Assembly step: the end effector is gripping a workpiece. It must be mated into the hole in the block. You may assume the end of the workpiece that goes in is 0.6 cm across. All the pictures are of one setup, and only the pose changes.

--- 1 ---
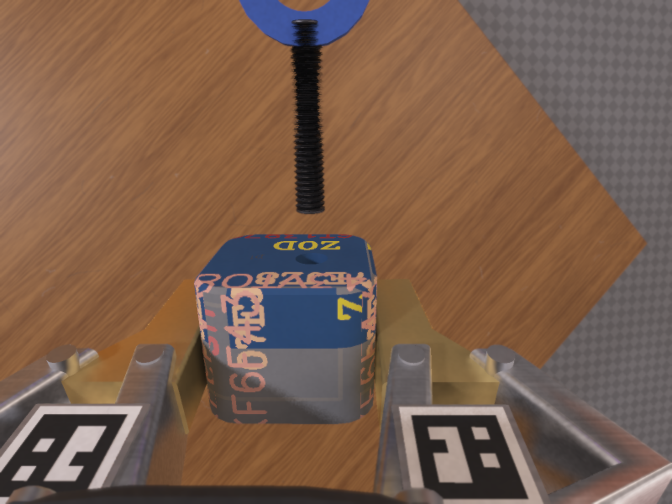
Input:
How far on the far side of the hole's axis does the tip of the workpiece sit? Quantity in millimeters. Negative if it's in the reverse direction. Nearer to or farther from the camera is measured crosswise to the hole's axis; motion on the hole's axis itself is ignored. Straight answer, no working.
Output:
0

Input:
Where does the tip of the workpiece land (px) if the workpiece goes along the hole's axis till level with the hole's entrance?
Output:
(311, 258)

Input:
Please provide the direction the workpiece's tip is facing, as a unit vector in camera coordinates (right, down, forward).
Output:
[0.01, 0.94, 0.34]

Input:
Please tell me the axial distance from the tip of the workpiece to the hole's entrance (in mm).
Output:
10 mm

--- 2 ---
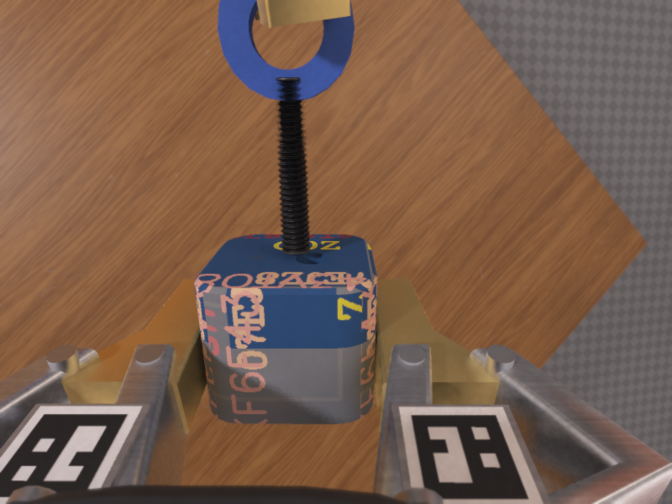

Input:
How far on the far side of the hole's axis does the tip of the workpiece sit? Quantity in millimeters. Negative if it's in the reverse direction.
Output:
+1

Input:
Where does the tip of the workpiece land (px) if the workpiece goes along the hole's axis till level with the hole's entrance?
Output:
(296, 256)

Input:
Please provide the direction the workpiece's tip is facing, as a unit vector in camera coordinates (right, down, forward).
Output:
[0.01, 0.95, 0.31]

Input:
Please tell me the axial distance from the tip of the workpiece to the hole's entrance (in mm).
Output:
1 mm

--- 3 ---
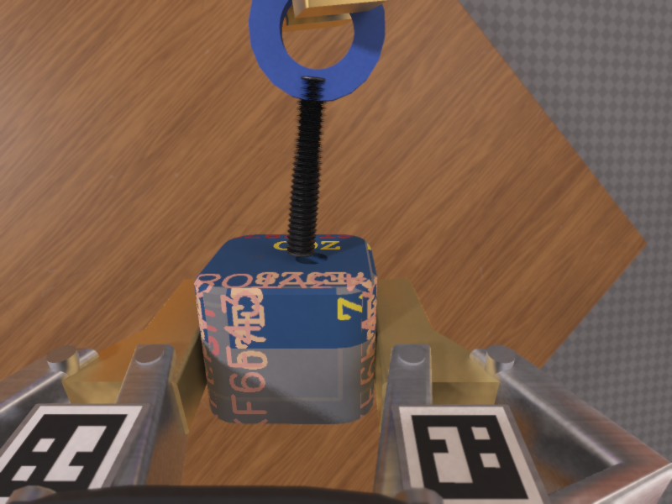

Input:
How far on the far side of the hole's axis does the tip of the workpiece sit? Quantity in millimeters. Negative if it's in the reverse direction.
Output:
-1

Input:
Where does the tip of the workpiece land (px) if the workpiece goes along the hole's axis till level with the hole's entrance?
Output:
(300, 259)

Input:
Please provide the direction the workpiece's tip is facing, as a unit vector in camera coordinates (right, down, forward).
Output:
[-0.10, 0.96, 0.27]

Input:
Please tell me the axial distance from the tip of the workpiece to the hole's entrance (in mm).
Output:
1 mm

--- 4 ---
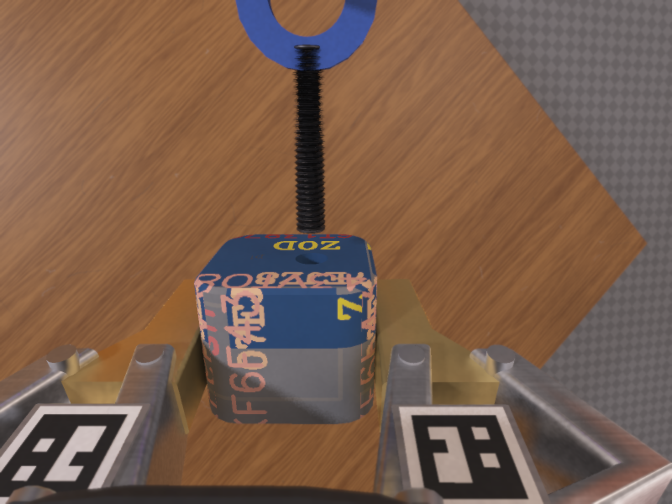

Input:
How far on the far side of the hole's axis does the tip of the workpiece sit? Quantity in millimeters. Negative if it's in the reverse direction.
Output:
0

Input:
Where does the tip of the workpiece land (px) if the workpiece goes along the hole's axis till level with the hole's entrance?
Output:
(311, 258)

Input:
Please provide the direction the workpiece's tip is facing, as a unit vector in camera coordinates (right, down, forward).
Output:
[0.00, 0.94, 0.34]

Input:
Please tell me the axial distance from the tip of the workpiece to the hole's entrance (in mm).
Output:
6 mm

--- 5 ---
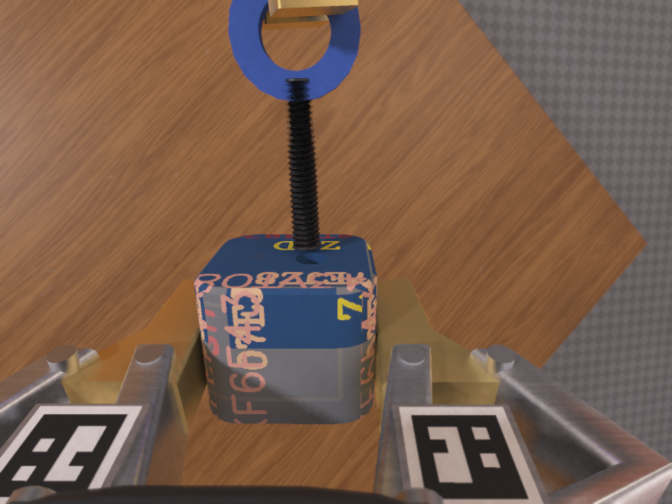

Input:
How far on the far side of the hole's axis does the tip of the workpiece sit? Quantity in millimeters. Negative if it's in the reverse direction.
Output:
+4

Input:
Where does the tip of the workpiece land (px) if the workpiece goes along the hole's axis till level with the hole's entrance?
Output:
(307, 252)

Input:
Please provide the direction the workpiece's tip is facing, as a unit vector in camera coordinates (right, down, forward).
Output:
[0.03, 0.95, 0.32]

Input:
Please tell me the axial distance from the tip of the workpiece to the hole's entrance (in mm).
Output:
1 mm

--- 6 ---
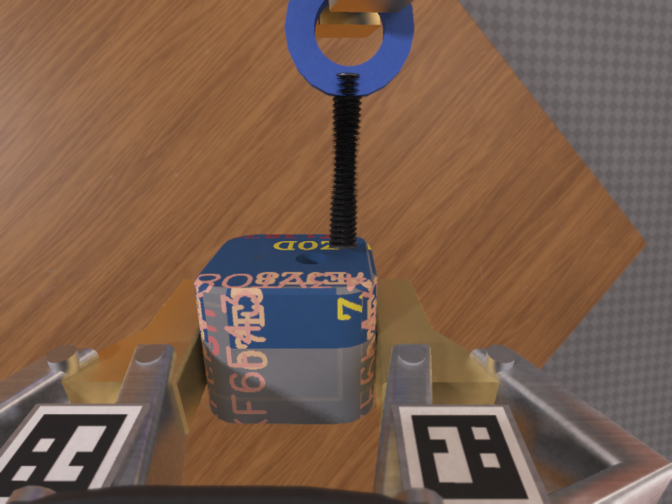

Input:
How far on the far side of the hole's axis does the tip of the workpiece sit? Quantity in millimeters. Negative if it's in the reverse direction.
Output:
+1

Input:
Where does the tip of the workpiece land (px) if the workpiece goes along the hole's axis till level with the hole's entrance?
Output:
(342, 256)

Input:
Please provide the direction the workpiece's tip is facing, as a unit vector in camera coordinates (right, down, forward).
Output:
[-0.03, 0.98, 0.20]

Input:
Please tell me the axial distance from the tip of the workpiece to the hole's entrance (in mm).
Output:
2 mm
